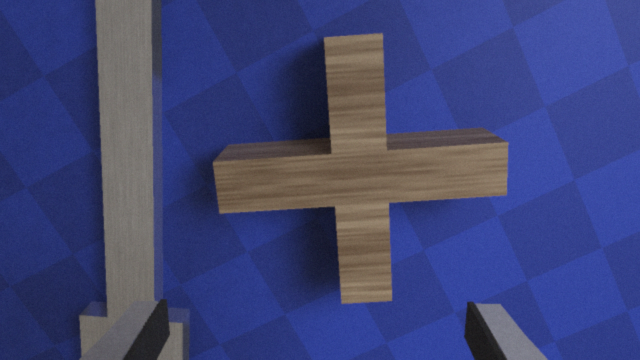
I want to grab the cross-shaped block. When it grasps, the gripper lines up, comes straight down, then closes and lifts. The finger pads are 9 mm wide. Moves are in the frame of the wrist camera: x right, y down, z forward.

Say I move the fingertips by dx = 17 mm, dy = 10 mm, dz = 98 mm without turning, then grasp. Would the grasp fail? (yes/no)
no

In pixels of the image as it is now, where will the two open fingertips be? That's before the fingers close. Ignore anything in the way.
[283, 274] and [438, 275]

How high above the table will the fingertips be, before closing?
12 mm

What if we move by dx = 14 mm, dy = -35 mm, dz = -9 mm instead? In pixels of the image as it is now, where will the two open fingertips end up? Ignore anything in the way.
[225, 151] and [548, 152]

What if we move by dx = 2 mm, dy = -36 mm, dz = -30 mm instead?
[126, 138] and [538, 139]
